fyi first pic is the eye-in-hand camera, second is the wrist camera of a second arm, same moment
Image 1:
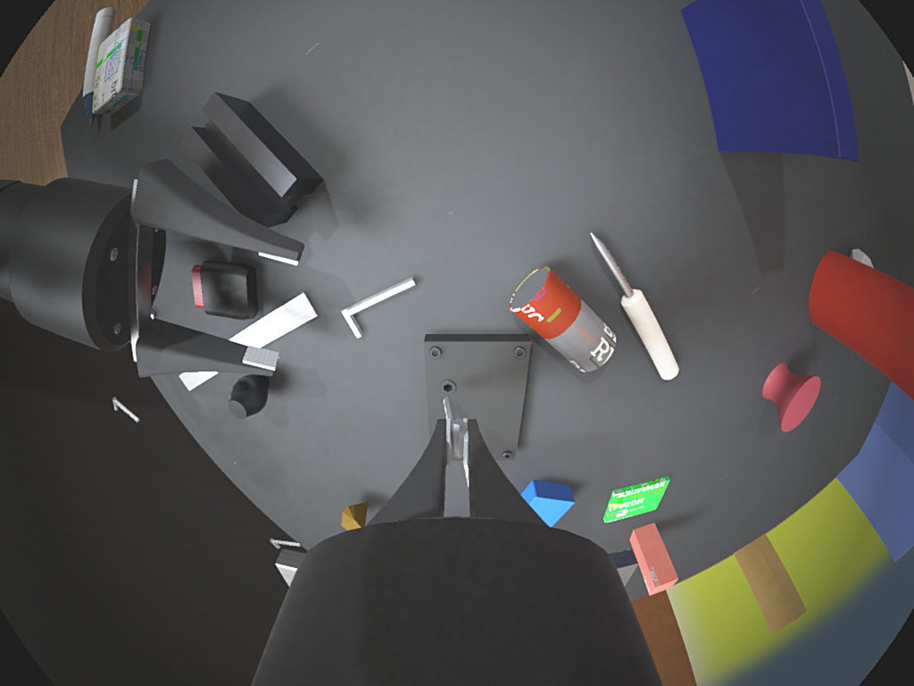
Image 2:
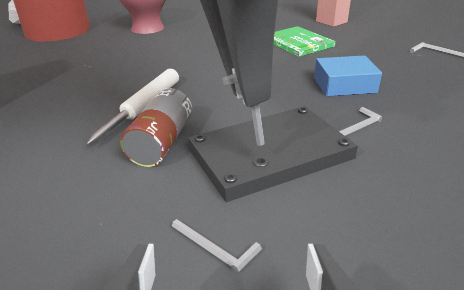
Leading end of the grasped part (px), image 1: (447, 399)
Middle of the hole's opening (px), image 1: (447, 388)
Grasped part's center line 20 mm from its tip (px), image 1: (452, 422)
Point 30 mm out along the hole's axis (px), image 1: (446, 425)
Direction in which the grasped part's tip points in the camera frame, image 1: [-0.14, -0.36, 0.92]
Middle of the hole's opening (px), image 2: (260, 160)
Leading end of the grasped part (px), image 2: (260, 144)
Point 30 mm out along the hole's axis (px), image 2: (262, 112)
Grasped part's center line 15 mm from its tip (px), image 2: (256, 118)
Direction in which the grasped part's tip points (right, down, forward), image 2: [0.16, 0.85, 0.50]
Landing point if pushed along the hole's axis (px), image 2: (260, 160)
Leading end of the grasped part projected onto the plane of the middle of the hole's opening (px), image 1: (448, 387)

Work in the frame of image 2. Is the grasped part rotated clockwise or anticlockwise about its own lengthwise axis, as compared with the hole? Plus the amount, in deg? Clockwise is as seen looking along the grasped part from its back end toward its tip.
Can't tell exactly from this view: probably between 19.0° clockwise and 10.0° anticlockwise. I'd look again from closer, or from another side.

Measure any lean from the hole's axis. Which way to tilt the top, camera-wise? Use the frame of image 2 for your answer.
Toward the camera.

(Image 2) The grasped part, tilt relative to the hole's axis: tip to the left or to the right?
Right

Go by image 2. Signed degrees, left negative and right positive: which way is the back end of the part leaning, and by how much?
-8.6°

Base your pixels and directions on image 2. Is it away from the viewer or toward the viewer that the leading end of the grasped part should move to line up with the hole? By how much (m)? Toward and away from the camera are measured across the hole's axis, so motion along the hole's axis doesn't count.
0.0001 m away
